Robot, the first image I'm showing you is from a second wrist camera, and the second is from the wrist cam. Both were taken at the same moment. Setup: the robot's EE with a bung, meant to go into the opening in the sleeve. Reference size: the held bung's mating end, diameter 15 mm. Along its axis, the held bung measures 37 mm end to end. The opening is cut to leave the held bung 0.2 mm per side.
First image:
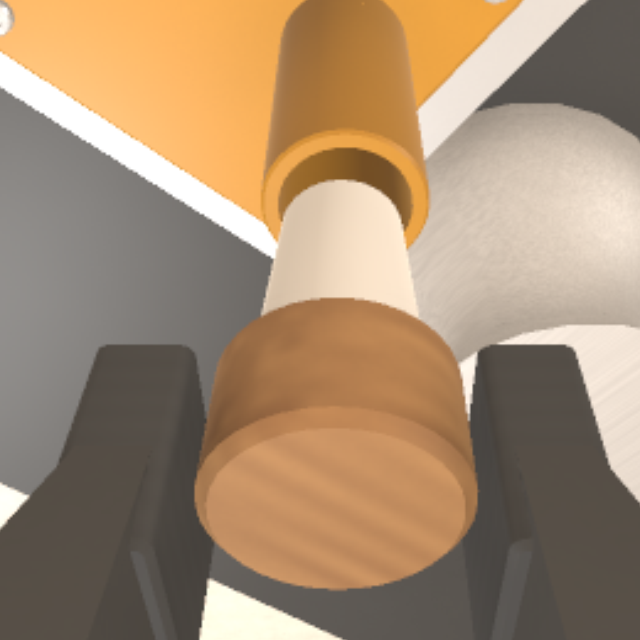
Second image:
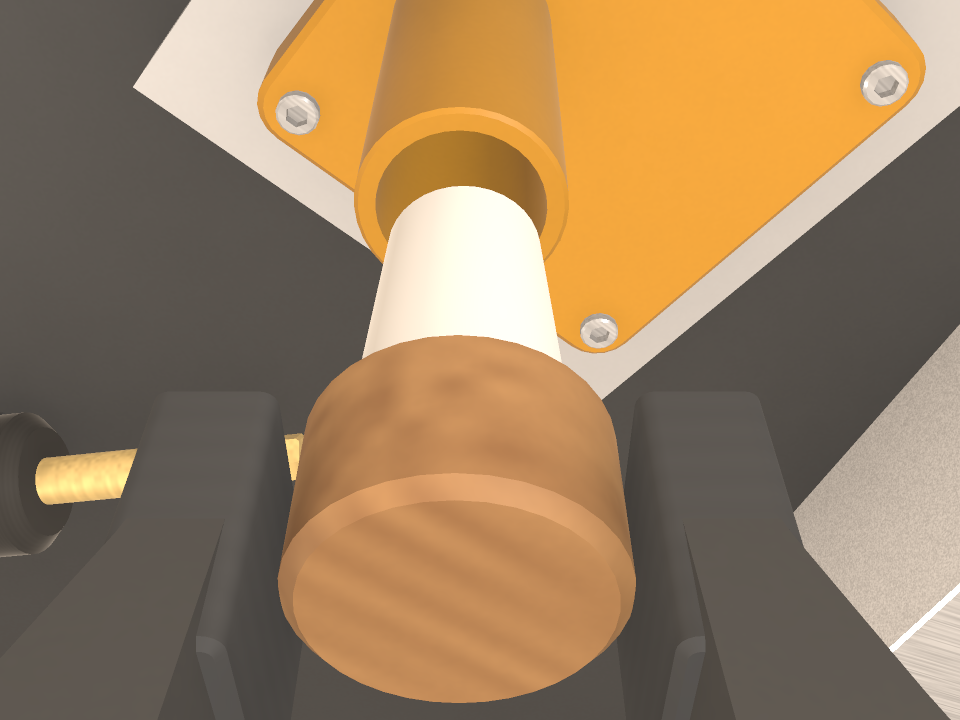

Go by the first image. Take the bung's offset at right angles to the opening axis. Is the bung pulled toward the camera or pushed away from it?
pulled
